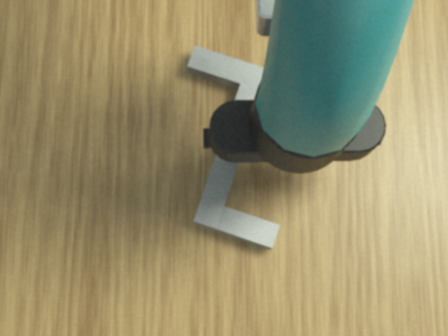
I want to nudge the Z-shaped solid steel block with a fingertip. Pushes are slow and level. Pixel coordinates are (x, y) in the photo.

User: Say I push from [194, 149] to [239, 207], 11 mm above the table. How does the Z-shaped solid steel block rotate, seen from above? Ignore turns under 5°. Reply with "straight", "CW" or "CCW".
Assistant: CCW
